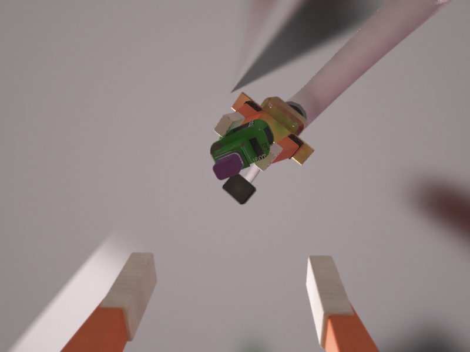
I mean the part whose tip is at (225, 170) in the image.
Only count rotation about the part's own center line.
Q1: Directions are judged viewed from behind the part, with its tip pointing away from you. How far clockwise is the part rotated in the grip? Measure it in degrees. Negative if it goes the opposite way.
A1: -30
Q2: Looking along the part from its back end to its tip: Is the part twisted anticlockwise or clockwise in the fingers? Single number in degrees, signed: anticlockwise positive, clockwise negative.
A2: +30
